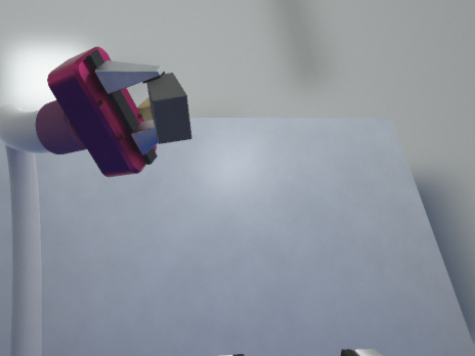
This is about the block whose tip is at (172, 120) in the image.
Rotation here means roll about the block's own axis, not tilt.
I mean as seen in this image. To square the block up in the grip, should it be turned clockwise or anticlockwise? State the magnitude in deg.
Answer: 19° anticlockwise
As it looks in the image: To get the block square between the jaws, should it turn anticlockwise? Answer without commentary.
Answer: yes
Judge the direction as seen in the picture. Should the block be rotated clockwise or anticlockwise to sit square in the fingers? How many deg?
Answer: 19° anticlockwise
